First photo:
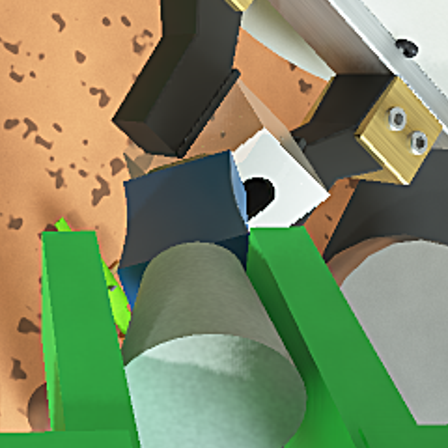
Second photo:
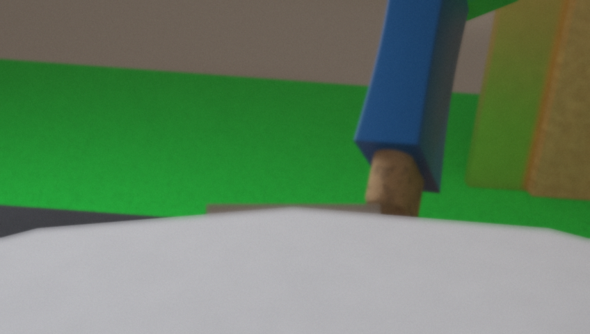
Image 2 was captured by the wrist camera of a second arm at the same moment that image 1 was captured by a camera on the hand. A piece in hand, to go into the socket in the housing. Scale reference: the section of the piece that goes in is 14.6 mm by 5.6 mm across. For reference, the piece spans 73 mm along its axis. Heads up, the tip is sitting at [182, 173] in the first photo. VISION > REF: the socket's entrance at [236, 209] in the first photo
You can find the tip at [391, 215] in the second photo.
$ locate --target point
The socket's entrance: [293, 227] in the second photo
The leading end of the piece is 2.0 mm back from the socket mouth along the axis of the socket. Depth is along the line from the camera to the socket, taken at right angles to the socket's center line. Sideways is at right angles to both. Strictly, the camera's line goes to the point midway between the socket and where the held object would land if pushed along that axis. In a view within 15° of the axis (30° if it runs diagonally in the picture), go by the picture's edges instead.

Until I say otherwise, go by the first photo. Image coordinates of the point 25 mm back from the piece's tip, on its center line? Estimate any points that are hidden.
[187, 230]

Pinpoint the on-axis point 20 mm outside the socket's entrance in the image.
[265, 271]

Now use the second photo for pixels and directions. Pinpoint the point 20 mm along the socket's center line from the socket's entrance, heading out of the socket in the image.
[293, 96]

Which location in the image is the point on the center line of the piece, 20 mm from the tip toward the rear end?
[413, 93]

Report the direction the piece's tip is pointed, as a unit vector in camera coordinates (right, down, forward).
[-0.23, 0.92, -0.31]

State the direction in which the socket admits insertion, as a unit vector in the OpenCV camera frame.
[0.00, 0.96, -0.29]

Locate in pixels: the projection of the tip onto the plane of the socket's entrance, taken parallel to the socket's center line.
[392, 229]

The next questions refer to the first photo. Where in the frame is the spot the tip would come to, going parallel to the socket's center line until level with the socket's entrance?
[180, 168]

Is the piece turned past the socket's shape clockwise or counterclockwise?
clockwise

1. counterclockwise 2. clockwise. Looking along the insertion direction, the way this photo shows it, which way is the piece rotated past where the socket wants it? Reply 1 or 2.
2

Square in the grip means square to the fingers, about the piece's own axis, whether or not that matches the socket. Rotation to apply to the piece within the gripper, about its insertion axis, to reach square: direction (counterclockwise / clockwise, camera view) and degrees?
clockwise, 20°

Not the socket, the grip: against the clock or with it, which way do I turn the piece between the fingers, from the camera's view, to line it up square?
with

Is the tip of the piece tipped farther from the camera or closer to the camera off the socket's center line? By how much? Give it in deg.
12° farther

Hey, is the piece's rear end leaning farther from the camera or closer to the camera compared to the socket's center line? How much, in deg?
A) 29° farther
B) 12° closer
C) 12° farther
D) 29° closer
B

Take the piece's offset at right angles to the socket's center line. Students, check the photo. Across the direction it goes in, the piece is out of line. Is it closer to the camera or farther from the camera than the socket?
Closer

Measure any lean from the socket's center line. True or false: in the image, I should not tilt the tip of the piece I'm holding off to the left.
False

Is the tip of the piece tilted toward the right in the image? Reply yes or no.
yes

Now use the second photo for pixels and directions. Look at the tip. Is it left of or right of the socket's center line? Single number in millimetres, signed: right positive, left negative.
14.0
